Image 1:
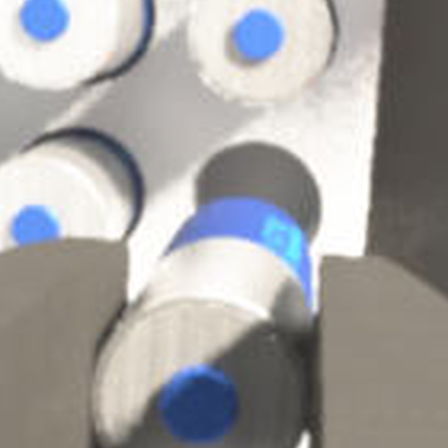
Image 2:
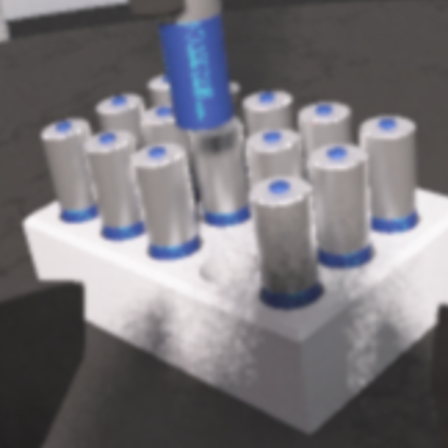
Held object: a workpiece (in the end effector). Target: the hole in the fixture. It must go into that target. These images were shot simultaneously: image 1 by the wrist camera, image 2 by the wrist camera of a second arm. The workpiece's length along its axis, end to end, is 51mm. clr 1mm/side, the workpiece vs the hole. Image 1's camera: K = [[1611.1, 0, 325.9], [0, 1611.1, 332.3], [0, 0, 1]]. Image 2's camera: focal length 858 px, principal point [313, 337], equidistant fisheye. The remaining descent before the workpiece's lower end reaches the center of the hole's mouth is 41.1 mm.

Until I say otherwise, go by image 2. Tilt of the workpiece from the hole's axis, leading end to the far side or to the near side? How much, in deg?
0 deg
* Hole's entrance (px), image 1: [255, 209]
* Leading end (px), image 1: [239, 272]
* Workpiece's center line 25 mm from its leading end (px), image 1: [223, 324]
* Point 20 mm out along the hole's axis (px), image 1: [247, 233]
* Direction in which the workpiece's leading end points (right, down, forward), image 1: [0.00, -0.20, 0.98]
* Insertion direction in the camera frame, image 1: [0.00, -0.20, 0.98]
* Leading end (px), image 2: [204, 120]
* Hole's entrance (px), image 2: [229, 267]
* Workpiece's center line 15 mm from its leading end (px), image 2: [195, 60]
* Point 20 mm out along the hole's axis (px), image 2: [218, 199]
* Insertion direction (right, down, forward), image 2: [0.08, 0.80, 0.59]
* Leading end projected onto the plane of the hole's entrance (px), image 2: [227, 266]
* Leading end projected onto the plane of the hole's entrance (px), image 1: [256, 214]
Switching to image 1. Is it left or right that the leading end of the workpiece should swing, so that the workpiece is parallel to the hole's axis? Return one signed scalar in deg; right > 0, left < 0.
0
